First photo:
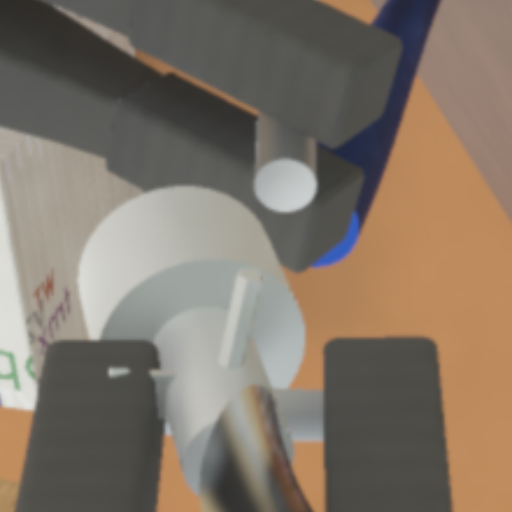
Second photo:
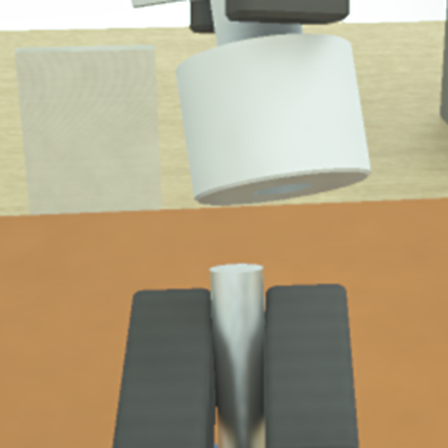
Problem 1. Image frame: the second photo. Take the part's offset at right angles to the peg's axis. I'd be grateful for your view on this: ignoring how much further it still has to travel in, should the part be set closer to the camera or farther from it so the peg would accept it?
farther
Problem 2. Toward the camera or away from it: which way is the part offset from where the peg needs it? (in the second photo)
Toward
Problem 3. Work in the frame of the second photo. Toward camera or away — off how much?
8.6 mm toward the camera.
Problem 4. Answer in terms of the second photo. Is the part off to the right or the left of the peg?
It's off to the right.
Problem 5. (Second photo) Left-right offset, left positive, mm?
-4.9 mm
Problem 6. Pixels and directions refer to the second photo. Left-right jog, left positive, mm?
4.9 mm
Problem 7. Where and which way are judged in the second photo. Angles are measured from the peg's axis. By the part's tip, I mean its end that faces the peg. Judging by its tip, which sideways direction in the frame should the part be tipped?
Left
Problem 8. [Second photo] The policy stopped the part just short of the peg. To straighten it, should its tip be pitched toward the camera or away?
Its tip should be pitched away from the camera.
